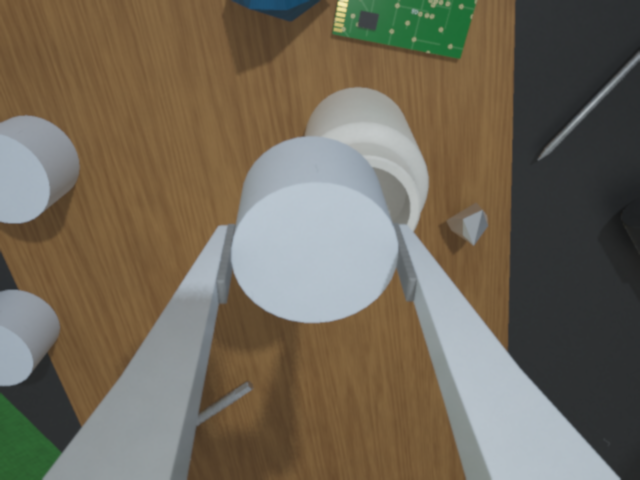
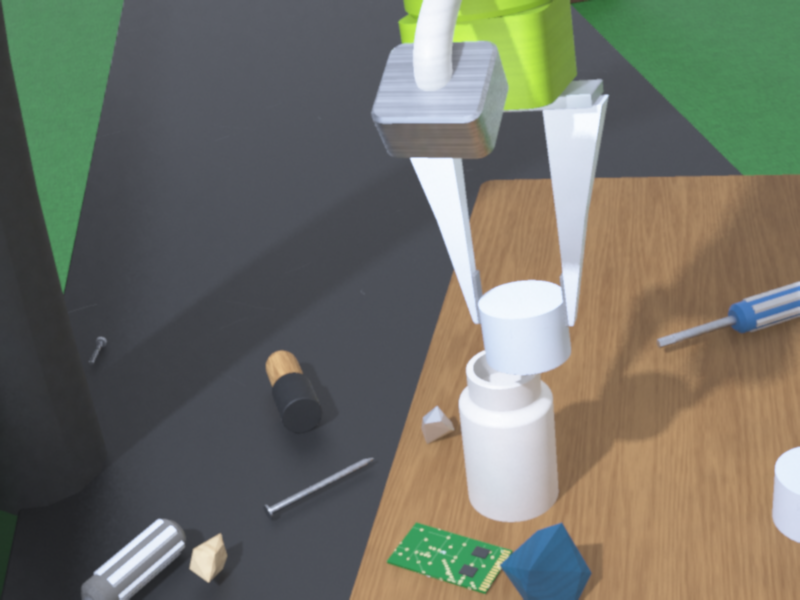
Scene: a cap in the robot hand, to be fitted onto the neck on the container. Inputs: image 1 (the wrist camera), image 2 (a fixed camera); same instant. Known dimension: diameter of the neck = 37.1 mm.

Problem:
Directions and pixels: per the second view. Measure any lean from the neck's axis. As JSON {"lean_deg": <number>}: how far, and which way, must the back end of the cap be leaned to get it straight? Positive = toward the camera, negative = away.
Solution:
{"lean_deg": 6}
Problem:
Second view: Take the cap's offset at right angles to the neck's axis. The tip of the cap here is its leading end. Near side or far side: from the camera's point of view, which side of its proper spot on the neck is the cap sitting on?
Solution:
Near side
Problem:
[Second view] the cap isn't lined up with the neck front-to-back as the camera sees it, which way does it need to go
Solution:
back, away from the camera
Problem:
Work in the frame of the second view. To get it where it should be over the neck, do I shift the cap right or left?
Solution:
left
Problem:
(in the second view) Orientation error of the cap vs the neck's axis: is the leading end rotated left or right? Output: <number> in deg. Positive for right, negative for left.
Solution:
+3
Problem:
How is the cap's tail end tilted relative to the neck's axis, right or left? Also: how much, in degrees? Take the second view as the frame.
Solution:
3 degrees left
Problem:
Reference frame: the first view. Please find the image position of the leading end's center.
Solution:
(311, 202)
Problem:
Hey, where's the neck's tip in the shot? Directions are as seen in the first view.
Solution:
(364, 210)
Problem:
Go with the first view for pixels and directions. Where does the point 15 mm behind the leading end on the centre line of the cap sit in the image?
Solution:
(313, 227)
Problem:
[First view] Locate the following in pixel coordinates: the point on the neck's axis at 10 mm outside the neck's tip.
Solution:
(365, 223)
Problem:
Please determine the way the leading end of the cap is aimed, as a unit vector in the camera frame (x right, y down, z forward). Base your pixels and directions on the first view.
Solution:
[-0.04, -0.52, 0.85]
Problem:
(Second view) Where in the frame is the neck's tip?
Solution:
(502, 366)
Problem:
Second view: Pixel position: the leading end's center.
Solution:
(528, 354)
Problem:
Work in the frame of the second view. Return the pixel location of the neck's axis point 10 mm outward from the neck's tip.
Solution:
(501, 349)
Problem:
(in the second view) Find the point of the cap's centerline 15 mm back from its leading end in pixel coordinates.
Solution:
(525, 327)
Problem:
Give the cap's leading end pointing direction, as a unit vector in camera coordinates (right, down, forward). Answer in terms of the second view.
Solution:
[0.15, 0.90, 0.41]
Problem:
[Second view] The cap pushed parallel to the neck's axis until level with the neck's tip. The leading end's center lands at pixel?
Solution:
(530, 379)
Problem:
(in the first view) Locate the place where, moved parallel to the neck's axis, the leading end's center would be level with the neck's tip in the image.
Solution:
(313, 184)
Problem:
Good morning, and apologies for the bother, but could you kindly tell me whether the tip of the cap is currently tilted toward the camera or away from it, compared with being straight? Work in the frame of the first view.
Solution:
Toward
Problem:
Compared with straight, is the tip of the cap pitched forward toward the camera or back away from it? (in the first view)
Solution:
The tip is pitched forward toward the camera.
